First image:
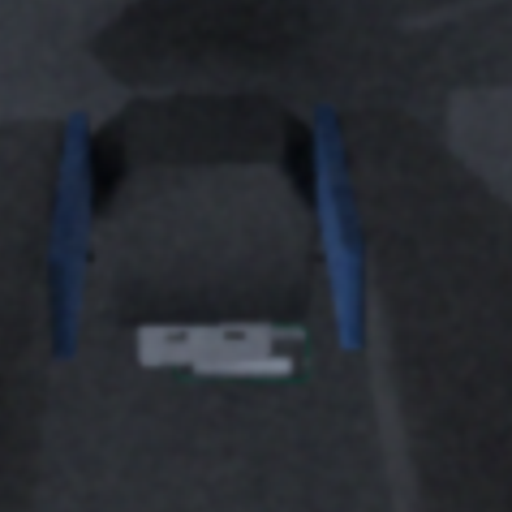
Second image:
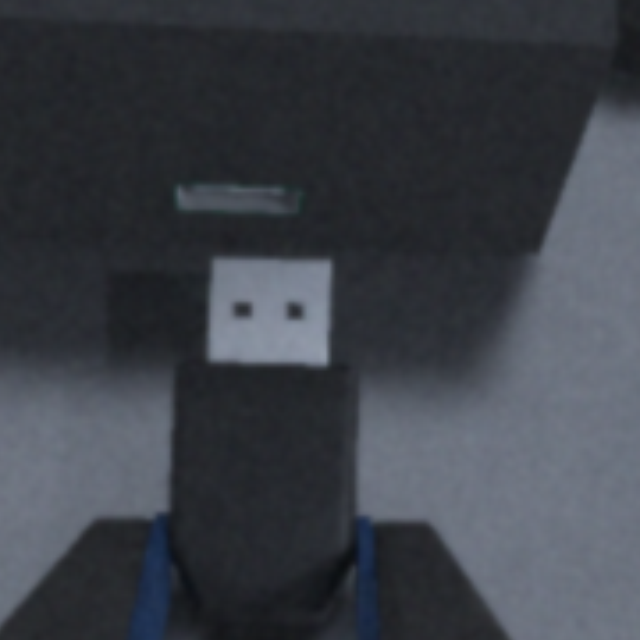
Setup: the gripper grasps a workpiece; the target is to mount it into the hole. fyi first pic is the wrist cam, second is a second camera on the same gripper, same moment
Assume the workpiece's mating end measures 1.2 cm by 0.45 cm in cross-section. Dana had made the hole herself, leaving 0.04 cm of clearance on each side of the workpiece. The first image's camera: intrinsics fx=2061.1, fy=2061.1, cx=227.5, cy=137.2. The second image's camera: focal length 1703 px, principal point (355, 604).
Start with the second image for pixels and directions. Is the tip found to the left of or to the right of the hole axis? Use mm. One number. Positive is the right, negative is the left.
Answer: 3.5
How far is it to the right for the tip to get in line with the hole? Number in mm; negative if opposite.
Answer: -3.5
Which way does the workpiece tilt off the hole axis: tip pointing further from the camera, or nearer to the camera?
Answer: Nearer
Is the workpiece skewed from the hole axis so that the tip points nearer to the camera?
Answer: Yes
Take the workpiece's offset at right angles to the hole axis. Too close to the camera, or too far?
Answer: Too close.
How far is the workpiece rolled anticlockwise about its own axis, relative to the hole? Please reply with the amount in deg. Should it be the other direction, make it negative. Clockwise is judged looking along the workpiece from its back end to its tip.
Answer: 2
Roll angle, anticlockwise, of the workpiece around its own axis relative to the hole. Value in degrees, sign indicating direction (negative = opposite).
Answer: 2
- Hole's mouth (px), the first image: (241, 353)
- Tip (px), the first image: (204, 343)
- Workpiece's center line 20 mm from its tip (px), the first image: (204, 235)
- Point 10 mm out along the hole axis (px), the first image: (242, 310)
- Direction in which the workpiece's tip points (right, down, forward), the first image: [-0.01, 0.54, 0.84]
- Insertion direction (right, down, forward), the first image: [0.00, 0.49, 0.87]
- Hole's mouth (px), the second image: (238, 199)
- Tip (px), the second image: (271, 266)
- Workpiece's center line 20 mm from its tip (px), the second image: (265, 453)
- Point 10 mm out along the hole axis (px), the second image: (236, 286)
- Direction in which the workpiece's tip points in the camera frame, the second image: [0.02, -0.98, 0.20]
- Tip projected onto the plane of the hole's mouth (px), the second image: (272, 187)
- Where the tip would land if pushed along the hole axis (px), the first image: (205, 380)
